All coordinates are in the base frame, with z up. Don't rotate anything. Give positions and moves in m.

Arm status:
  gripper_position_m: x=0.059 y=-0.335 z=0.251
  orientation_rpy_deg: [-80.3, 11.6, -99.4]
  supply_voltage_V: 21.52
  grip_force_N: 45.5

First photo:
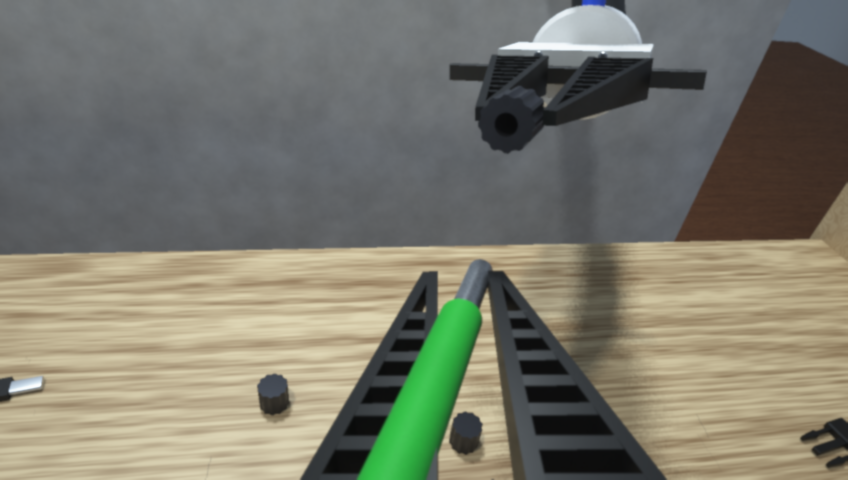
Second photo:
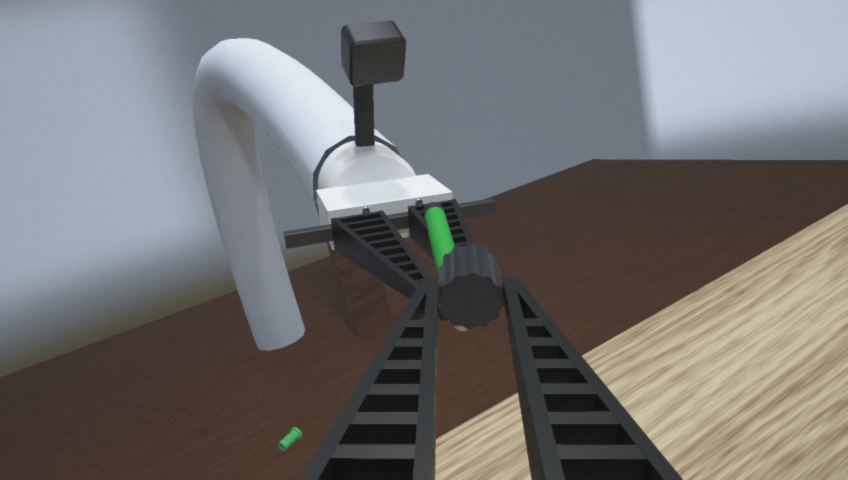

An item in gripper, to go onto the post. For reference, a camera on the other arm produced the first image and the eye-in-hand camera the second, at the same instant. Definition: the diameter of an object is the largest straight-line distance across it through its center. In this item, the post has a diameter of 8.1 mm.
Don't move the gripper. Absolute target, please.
x=0.059 y=-0.335 z=0.251
